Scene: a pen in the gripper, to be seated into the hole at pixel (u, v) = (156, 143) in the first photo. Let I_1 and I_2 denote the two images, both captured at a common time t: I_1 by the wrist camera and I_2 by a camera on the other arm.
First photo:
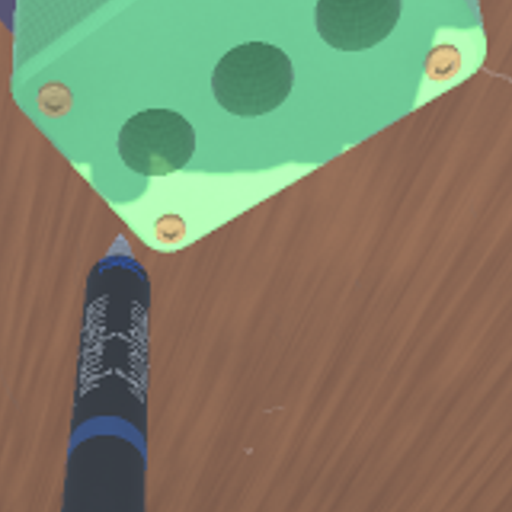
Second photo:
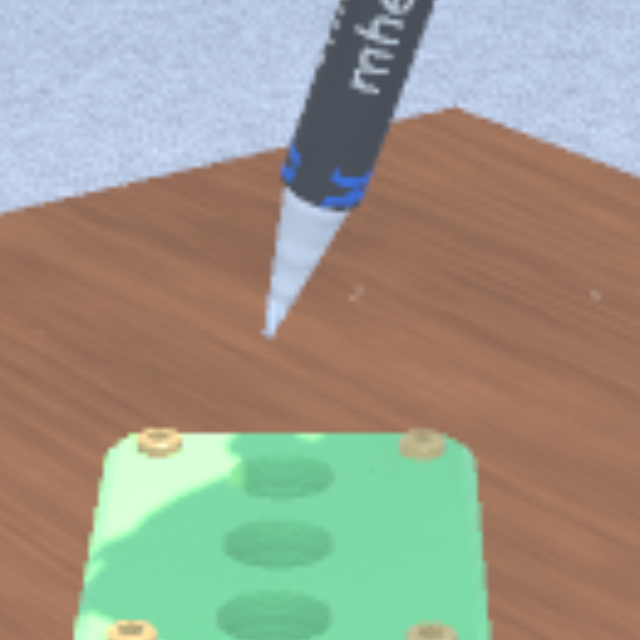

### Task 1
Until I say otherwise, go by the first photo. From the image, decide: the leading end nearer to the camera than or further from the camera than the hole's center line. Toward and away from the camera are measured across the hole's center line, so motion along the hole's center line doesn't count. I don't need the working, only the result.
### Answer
further
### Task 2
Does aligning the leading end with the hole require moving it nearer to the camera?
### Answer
yes
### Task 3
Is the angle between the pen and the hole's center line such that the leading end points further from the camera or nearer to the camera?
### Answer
further
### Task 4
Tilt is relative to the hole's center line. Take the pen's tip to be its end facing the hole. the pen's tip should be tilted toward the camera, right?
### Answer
yes
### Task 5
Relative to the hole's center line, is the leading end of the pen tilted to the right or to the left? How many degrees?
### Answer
1° right
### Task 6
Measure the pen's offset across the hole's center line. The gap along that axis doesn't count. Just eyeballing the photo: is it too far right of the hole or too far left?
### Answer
It's too far left.
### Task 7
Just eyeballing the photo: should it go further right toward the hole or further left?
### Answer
It should go further right.
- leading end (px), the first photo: (121, 237)
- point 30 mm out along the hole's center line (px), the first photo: (160, 299)
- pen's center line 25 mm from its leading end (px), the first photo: (116, 310)
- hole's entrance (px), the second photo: (281, 476)
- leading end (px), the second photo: (268, 334)
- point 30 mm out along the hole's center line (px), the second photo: (281, 182)
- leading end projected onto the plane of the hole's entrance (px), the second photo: (268, 446)
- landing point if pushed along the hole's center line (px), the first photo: (120, 177)
